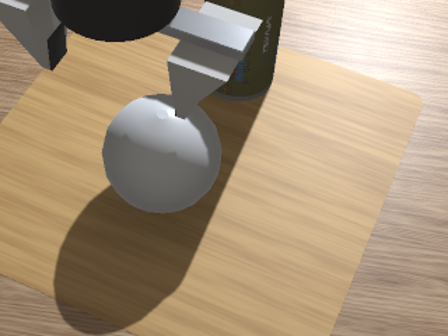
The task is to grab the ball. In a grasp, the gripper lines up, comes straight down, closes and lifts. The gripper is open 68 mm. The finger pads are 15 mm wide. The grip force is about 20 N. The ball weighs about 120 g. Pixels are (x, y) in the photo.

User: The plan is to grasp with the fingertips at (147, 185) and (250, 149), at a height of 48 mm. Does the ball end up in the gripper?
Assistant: No.
